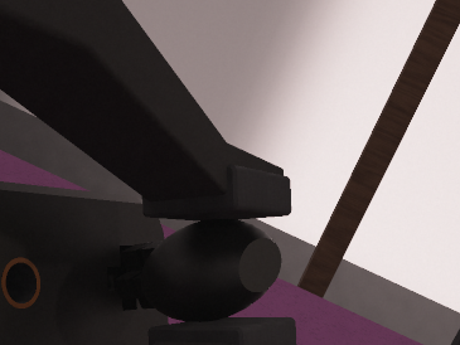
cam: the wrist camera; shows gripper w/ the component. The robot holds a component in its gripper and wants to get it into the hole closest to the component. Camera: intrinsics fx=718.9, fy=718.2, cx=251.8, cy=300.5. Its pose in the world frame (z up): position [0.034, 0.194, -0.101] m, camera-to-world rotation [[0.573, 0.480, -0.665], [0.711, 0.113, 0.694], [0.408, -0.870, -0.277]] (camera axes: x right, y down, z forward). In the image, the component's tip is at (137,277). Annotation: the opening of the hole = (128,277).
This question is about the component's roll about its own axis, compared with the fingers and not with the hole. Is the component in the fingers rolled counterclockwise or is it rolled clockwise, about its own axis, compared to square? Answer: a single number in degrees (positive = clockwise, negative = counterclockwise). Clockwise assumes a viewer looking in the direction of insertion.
-22
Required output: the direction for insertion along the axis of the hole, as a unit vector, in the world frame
[-0.81, -0.30, -0.50]
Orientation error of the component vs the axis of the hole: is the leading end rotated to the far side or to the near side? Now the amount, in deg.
Far side, 12 degrees
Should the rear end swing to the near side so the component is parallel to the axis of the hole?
No
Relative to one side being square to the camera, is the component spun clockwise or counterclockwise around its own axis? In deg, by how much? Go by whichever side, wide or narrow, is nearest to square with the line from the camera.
Counterclockwise, 20 degrees
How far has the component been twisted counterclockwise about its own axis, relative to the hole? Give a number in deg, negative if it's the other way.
22
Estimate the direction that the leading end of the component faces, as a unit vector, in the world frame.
[-0.85, -0.09, -0.53]
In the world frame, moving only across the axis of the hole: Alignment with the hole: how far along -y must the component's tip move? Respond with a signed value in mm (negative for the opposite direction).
0.5
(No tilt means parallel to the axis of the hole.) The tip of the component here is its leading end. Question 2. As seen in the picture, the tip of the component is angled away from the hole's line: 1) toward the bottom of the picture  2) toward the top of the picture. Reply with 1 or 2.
1
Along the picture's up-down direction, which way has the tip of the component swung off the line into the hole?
Downward
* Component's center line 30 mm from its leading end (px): (253,265)
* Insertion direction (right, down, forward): [-0.88, 0.01, 0.47]
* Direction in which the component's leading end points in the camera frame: [-0.76, 0.04, 0.65]
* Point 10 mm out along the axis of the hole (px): (170,276)
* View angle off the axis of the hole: 52 degrees
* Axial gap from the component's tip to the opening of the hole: 1.7 mm
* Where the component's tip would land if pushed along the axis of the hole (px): (130,277)
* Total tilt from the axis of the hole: 12 degrees
